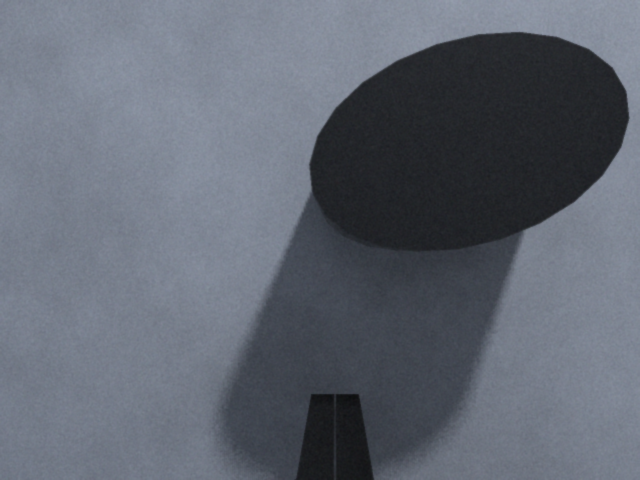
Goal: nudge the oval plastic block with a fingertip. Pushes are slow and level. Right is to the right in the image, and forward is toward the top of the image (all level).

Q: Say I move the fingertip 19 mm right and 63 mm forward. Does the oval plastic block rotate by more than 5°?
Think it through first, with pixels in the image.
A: The push goes from [335, 412] to [407, 175].
In the image, it goes mostly up.
The center of mass is at [447, 158]. Projected to the push's height, it's at [440, 163].
The push's line passes left of the center of mass.
Pushing up, left of the center of mass, turns it clockwise.
Answer: Yes

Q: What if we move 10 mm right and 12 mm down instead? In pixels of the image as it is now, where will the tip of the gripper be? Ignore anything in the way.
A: [371, 400]
